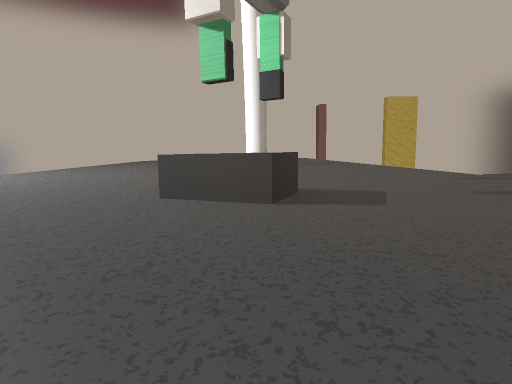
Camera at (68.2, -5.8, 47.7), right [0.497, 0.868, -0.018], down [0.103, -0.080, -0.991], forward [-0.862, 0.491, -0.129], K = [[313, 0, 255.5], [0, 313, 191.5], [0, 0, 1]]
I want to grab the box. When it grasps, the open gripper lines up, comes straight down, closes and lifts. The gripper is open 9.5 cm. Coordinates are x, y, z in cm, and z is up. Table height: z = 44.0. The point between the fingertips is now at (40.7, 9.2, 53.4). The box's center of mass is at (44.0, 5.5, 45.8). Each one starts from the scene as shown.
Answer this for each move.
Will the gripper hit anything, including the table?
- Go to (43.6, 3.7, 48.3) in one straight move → No
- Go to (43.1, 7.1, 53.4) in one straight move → No
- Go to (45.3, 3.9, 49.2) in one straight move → No
